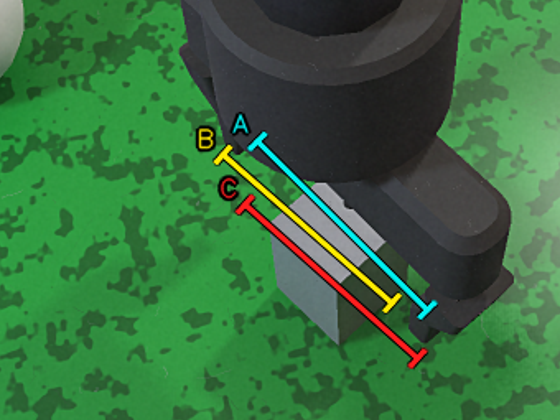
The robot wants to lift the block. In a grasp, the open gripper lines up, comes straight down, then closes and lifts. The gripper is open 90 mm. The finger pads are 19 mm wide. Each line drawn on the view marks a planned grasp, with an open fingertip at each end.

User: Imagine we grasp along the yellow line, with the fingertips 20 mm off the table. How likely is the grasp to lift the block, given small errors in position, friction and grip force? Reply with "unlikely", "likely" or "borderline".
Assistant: likely
